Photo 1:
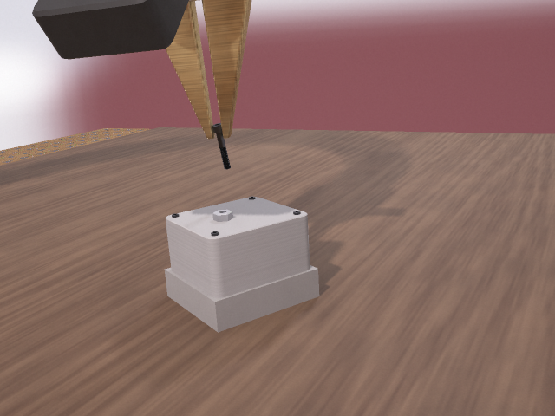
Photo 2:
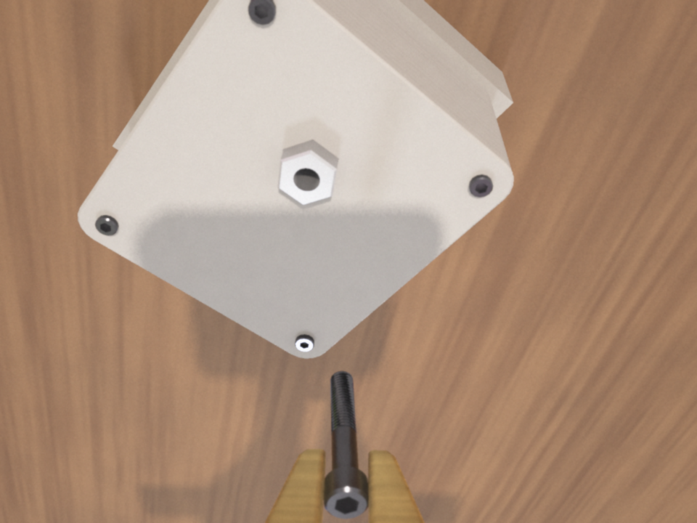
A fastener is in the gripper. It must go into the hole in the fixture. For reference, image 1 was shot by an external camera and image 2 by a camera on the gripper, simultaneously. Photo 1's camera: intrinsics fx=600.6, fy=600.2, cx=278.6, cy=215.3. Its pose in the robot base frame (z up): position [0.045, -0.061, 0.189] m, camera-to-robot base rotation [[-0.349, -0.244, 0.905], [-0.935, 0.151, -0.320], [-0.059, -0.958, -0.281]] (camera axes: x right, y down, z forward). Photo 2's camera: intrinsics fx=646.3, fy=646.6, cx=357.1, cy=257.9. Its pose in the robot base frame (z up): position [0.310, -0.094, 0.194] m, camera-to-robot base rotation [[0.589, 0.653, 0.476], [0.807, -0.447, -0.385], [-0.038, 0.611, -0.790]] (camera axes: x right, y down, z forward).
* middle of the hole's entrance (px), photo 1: [222, 211]
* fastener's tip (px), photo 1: [227, 168]
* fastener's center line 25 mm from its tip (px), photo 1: [217, 126]
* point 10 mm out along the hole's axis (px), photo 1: [221, 193]
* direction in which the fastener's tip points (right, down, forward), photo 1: [0.18, 0.91, 0.39]
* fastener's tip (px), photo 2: [341, 379]
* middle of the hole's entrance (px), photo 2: [306, 179]
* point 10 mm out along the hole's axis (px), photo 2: [300, 213]
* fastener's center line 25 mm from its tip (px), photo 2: [346, 498]
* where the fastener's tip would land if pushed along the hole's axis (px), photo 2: [346, 310]
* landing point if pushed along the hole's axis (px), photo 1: [229, 197]

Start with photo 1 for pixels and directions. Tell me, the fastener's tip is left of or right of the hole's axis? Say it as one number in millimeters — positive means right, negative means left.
4.7

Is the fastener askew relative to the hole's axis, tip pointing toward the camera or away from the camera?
away

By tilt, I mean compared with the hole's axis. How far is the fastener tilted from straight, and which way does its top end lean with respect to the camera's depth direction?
5.9 degrees, top end toward the camera

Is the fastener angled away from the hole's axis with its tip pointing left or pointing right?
right

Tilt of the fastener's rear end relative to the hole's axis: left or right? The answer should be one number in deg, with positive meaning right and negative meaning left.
-7.6

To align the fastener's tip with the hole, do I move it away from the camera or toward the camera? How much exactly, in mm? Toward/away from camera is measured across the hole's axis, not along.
toward, 29.1 mm

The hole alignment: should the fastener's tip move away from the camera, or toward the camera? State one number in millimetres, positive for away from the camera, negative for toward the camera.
-29.1
